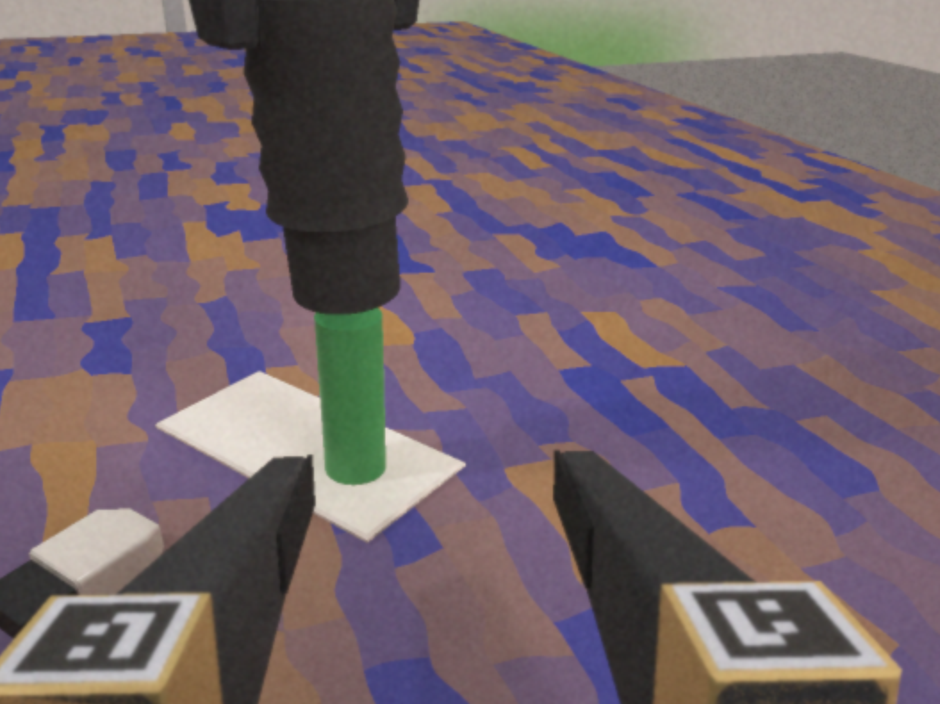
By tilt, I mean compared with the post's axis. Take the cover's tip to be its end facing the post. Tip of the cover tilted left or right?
Right
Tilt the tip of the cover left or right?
Left
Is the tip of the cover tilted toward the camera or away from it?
away
